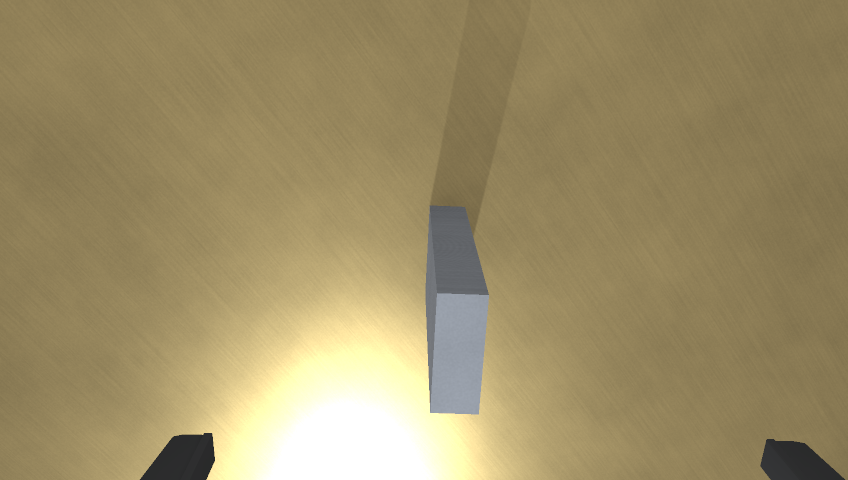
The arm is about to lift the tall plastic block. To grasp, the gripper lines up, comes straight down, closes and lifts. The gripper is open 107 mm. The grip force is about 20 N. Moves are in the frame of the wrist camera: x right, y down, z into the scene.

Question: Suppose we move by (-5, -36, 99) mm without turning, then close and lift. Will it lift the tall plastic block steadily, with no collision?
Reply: Yes.

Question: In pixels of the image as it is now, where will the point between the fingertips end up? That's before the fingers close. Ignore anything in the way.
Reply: (446, 254)

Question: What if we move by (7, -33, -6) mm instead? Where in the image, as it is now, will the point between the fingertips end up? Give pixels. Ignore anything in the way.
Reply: (529, 279)

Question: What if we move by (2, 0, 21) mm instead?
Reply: (488, 418)
